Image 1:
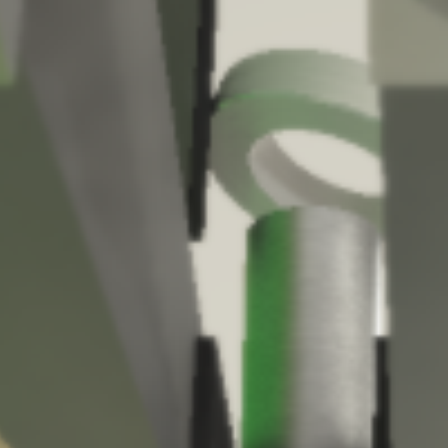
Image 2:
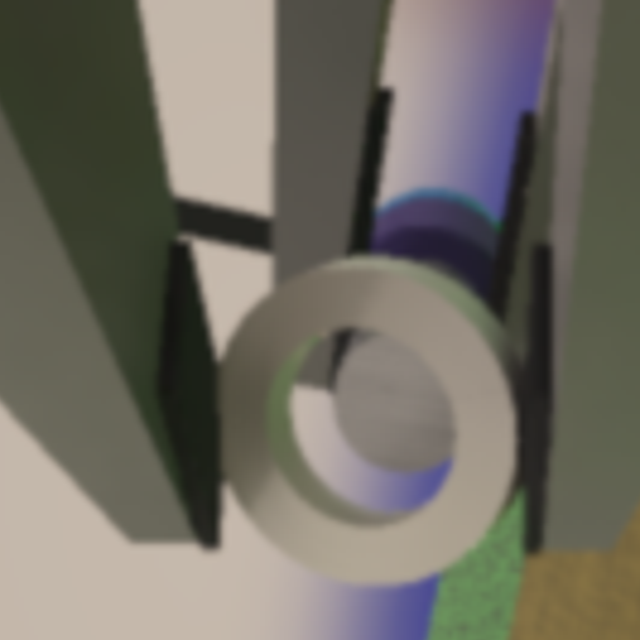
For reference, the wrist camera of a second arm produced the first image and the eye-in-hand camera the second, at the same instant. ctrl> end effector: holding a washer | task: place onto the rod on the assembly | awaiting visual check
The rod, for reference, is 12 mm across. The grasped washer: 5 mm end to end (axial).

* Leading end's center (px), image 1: x=331, y=186
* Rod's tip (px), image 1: x=313, y=238
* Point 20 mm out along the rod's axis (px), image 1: x=316, y=43
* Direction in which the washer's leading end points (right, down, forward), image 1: [-0.31, 0.89, -0.34]
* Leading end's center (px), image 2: x=382, y=415
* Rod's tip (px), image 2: x=405, y=402
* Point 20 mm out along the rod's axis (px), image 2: x=394, y=456
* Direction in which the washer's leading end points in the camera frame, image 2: [0.35, -0.24, 0.91]
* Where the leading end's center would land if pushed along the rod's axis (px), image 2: x=386, y=401
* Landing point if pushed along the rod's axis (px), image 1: x=331, y=239
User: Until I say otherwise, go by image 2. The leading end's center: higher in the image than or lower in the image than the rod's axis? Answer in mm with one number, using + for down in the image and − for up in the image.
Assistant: 0.0
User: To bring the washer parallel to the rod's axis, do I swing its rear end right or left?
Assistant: Right
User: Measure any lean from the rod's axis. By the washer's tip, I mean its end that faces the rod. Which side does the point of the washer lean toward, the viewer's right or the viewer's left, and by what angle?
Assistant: The viewer's right, 18°
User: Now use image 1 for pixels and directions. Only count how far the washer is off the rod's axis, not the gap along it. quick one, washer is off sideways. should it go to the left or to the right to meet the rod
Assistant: to the left
